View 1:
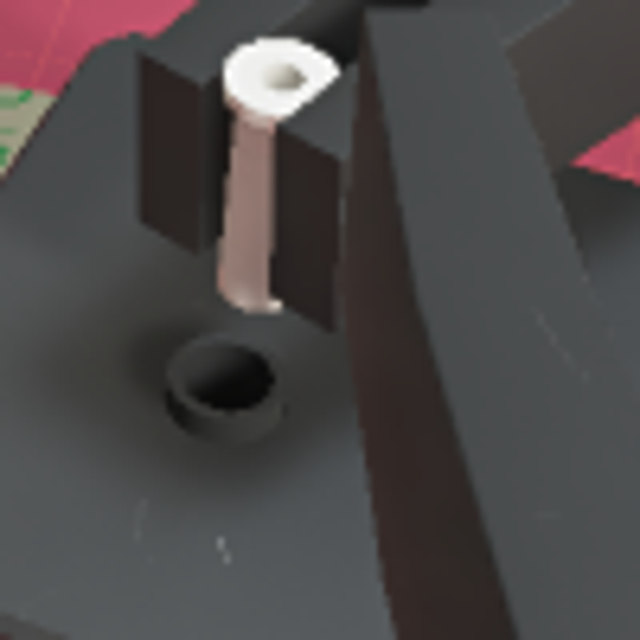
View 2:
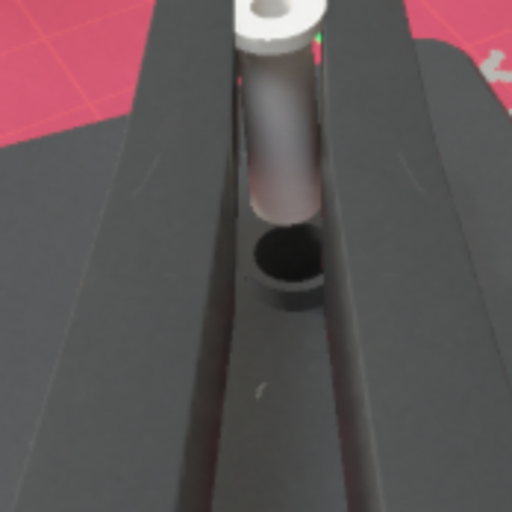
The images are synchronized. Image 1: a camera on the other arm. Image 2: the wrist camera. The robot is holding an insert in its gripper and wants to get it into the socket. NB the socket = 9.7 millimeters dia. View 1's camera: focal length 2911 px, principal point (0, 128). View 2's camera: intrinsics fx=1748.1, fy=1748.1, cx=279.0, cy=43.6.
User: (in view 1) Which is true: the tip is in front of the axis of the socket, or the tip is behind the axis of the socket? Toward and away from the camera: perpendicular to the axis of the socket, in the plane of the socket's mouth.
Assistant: Behind
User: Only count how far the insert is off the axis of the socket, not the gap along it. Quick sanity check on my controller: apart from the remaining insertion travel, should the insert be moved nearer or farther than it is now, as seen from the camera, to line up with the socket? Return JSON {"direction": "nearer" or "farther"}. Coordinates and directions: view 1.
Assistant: {"direction": "nearer"}
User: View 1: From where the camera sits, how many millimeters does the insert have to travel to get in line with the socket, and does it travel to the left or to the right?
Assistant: 1.9 mm, to the left
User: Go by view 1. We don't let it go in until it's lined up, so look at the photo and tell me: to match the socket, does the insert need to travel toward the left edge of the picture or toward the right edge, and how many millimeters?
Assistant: Toward the left edge, 1.9 mm
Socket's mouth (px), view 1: (226, 376)
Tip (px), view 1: (257, 283)
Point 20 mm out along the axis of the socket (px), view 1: (243, 235)
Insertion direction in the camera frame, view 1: [-0.03, 0.75, 0.66]
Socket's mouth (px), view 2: (295, 252)
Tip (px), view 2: (287, 199)
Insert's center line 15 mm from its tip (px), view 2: (279, 97)
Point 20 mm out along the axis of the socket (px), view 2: (285, 124)
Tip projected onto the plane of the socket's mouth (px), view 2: (293, 271)
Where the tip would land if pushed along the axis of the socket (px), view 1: (247, 362)
